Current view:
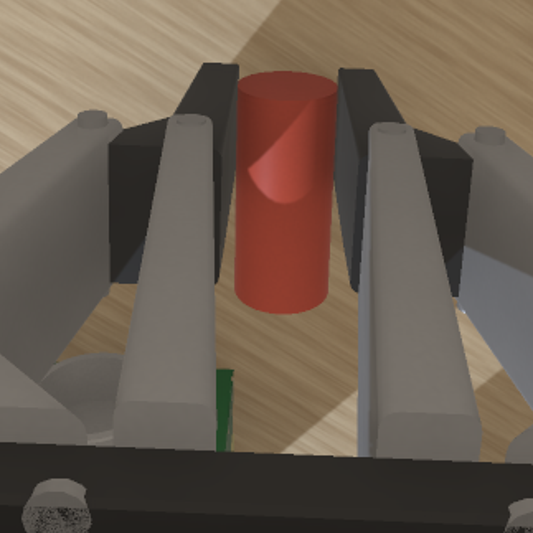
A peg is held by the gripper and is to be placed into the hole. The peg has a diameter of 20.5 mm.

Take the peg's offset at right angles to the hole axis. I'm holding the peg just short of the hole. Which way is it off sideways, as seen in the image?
Right.
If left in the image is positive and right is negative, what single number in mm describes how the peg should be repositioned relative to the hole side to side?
+40.5 mm
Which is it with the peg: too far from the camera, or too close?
Too far from the camera, 3.3 mm.
